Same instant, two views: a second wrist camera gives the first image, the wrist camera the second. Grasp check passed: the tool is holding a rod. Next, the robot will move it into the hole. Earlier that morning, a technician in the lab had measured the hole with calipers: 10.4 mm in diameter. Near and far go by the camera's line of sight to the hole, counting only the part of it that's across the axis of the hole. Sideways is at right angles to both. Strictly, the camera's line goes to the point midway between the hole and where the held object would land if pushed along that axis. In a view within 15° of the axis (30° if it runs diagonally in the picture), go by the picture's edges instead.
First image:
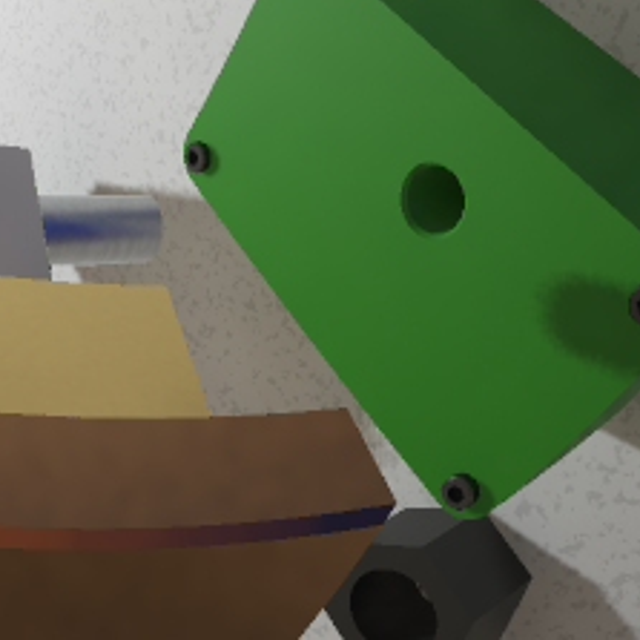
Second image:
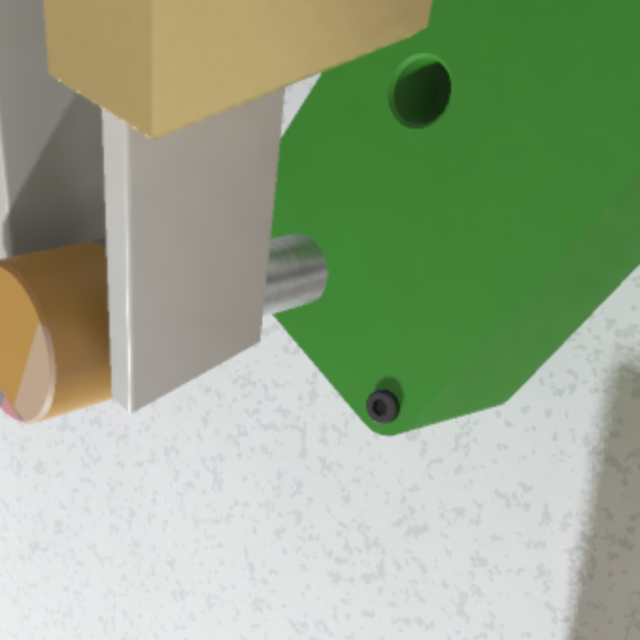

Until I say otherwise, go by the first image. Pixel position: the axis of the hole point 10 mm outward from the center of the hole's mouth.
(385, 218)

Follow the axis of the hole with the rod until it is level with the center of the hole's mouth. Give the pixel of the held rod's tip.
(299, 192)

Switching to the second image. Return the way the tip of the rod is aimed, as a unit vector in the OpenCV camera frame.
[0.79, -0.24, 0.57]

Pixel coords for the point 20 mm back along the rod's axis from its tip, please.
(193, 296)

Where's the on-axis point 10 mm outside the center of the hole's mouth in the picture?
(384, 86)

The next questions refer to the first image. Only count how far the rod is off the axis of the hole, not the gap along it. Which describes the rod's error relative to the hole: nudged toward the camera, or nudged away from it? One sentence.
It's nudged away from the camera.

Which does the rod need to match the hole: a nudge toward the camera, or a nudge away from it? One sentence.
It needs a nudge toward the camera.

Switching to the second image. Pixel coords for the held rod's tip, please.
(300, 268)

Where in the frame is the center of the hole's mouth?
(419, 91)

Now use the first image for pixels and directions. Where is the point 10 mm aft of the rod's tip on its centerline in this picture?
(79, 230)

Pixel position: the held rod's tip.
(145, 228)

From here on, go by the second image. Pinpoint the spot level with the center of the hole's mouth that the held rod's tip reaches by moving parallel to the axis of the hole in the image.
(414, 260)

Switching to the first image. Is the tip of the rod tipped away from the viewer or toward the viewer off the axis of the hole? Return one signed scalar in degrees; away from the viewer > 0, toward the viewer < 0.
-6

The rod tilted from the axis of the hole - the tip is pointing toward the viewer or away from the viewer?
Toward

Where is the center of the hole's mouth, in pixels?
(432, 201)
